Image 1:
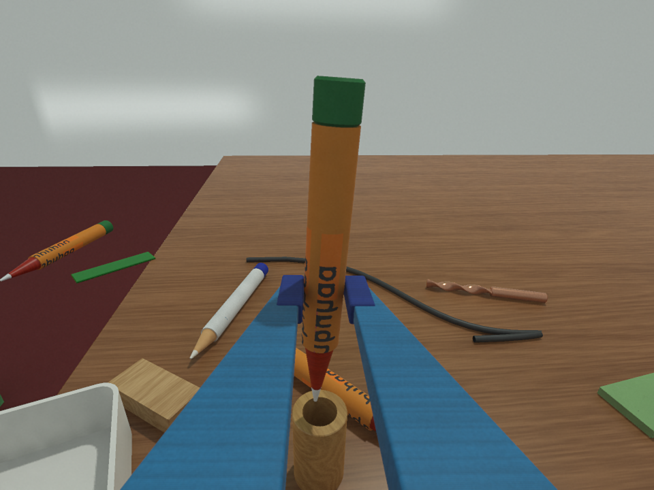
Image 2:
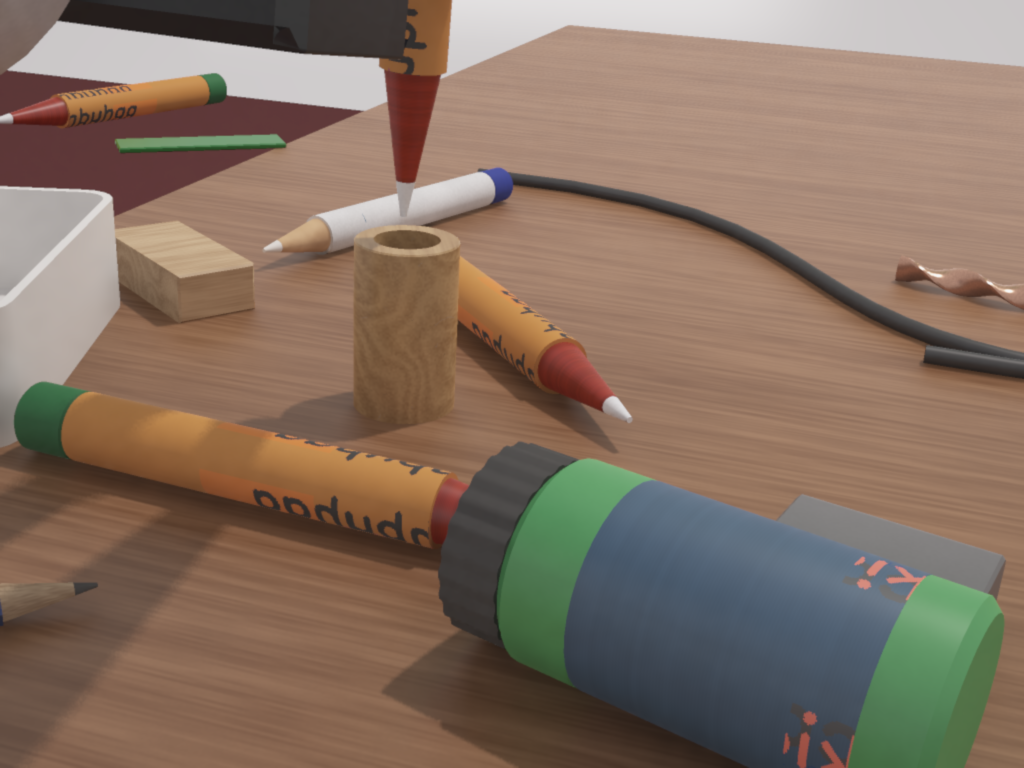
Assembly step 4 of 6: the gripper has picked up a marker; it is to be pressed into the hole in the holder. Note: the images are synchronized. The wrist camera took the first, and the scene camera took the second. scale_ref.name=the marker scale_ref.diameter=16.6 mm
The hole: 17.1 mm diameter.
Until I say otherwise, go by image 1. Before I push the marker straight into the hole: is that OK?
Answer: No. Swing the marker's top 3° left, pivoting on its bottom. Move the marker 2.2 mm right and 1.9 mm towards the camera. Then slide it straight in.
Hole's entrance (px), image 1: [319, 411]
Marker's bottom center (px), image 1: [315, 400]
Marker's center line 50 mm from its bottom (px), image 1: [321, 316]
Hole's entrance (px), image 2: [407, 239]
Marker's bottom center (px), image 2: [403, 216]
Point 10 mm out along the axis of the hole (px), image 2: [408, 201]
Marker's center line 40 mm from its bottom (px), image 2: [413, 56]
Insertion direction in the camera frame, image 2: [-0.05, 0.92, 0.39]
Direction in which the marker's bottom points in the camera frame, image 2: [-0.10, 0.91, 0.41]
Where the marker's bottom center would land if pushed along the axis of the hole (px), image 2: [402, 236]
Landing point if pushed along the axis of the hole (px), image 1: [315, 407]
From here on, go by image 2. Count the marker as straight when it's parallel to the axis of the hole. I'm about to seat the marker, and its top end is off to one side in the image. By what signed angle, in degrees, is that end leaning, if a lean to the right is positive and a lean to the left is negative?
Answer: 2°
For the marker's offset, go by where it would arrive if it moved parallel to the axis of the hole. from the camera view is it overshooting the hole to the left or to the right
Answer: to the left
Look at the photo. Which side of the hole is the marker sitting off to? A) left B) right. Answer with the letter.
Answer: A
